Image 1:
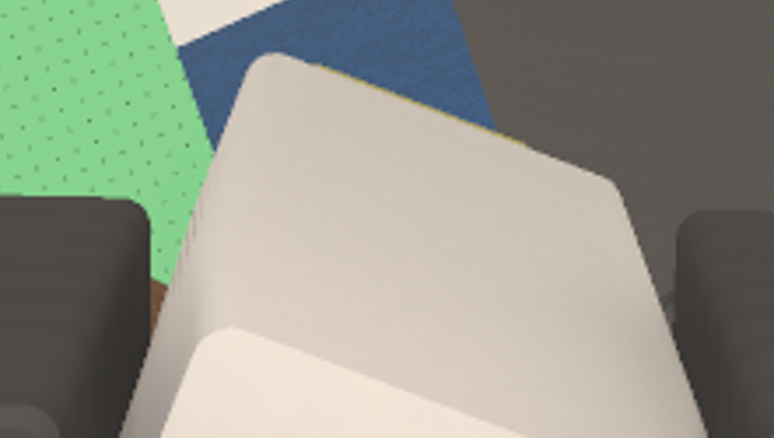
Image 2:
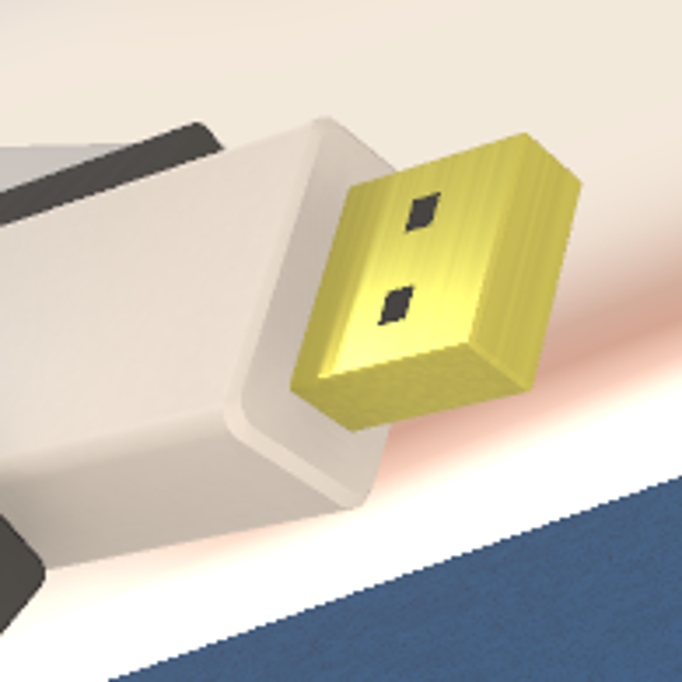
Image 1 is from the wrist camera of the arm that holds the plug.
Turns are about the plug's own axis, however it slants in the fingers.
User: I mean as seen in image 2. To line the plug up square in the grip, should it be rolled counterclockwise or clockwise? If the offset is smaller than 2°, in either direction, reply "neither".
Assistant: Clockwise

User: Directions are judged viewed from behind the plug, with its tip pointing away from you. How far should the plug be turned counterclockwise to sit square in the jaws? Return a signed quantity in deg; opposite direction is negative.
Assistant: 21

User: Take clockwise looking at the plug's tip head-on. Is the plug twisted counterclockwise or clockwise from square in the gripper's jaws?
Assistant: Counterclockwise

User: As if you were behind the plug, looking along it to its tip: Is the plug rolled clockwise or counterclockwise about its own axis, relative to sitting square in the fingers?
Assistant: Clockwise
